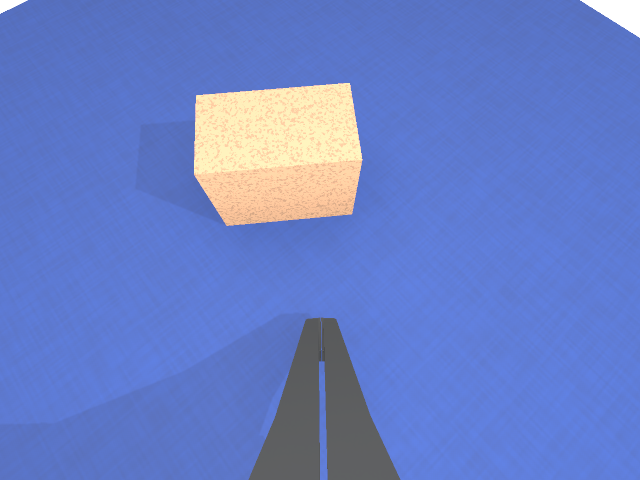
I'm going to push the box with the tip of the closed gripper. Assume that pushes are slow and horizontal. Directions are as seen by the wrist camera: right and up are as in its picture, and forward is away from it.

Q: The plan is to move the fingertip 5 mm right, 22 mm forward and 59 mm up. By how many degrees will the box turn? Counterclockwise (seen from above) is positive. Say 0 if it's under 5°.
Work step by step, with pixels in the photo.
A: The push goes from (321, 322) to (331, 185).
In the photo, it goes mostly up.
The center of mass is at (282, 161). Projected to the push's height, it's at (285, 176).
The push's line passes right of the center of mass.
Pushing up, right of the center of mass, turns it counterclockwise.
Answer: 17

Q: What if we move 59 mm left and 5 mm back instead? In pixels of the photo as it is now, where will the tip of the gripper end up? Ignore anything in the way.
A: (171, 325)

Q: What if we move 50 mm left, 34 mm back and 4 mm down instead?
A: (162, 360)

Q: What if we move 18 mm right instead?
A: (365, 322)

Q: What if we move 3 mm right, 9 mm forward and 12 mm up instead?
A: (328, 289)
